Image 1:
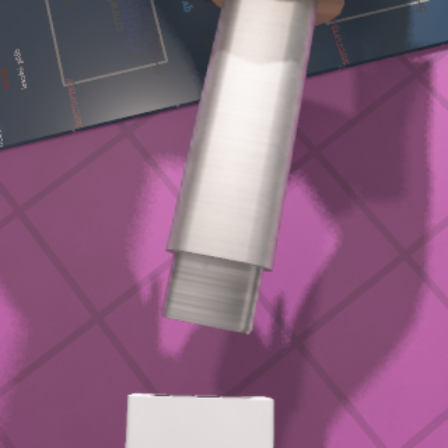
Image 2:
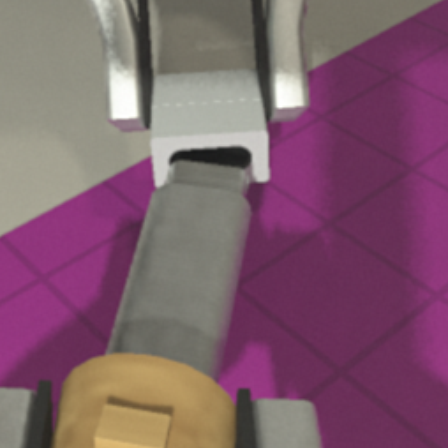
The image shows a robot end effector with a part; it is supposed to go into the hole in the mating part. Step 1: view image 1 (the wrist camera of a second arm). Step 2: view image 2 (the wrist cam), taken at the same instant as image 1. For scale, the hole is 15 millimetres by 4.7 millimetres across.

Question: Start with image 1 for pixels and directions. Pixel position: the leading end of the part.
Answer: (205, 325)
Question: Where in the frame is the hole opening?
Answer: (200, 396)
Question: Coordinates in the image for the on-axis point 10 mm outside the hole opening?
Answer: (202, 333)
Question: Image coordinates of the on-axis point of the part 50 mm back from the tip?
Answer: (265, 28)
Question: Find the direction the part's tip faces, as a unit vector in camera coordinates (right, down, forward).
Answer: [-0.20, 0.97, -0.14]
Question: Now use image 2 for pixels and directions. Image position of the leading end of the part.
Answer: (208, 173)
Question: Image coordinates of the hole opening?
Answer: (210, 160)
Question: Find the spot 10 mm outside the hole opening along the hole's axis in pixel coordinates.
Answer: (212, 191)
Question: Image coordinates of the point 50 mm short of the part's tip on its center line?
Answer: (157, 382)
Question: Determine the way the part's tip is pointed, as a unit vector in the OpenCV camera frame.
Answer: [0.19, -0.51, 0.84]
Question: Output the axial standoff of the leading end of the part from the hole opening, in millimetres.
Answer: 11.1 mm
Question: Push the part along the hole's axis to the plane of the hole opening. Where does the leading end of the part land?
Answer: (206, 139)
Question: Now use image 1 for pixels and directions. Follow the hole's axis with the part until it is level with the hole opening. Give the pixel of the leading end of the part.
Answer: (203, 397)
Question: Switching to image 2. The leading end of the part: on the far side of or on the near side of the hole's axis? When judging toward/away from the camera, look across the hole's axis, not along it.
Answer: Near side
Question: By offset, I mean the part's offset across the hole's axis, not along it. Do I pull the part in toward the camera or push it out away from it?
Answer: Push it out away from the camera, 5.0 mm.
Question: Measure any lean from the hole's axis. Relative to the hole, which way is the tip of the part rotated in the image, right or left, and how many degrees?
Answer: Right, 10 degrees
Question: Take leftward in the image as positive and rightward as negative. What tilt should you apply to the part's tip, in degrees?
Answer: 10°
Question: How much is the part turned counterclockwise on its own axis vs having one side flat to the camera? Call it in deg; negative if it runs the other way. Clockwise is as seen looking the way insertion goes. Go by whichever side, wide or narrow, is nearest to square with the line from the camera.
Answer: 8
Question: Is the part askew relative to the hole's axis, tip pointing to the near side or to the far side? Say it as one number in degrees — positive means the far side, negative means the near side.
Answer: 2
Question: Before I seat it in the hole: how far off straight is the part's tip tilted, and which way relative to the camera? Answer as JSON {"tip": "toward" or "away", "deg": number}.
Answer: {"tip": "away", "deg": 2}
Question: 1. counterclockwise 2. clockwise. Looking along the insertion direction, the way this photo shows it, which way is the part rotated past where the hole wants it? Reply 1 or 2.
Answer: 2
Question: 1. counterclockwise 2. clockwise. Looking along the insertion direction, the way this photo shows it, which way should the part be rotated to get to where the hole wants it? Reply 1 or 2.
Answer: 1
